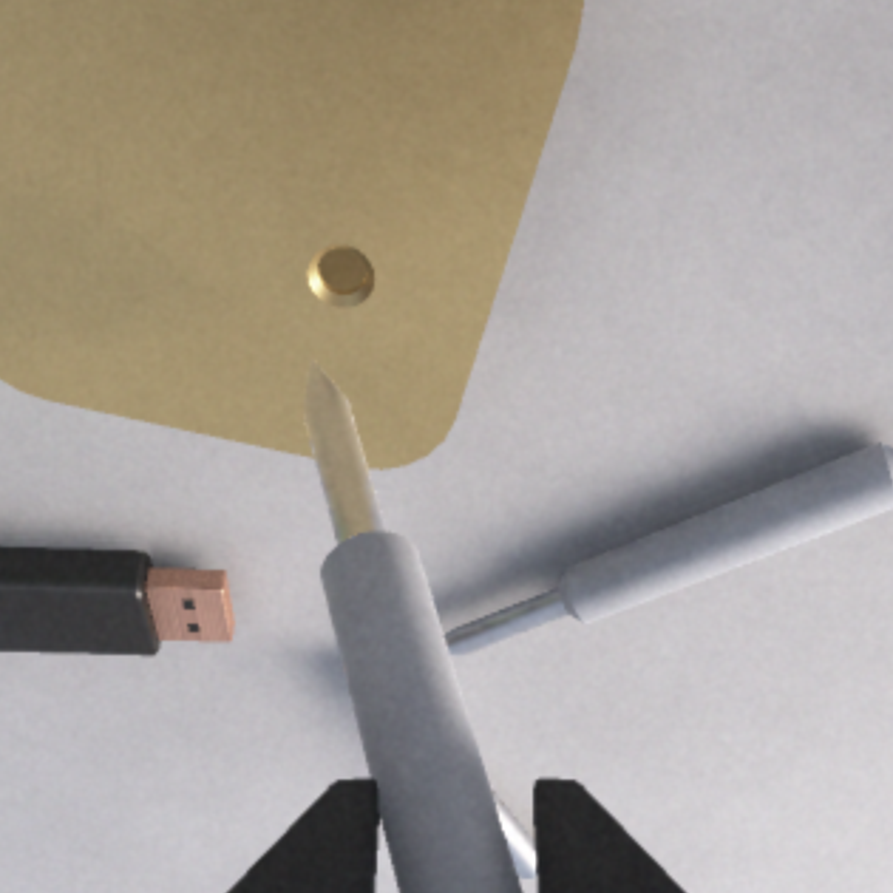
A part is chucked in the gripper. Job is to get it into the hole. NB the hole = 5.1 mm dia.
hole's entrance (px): (341, 277)
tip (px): (313, 362)
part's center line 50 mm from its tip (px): (422, 756)
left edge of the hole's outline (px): (316, 272)
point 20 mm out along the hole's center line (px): (329, 399)
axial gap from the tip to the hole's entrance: 7 mm
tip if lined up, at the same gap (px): (337, 319)
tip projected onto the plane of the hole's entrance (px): (317, 319)

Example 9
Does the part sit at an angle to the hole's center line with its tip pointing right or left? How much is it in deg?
left, 14°

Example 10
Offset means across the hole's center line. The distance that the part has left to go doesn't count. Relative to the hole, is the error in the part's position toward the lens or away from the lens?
Away from the lens

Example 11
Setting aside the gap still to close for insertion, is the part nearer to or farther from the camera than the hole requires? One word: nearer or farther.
farther

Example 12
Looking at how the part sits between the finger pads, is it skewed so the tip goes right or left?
left
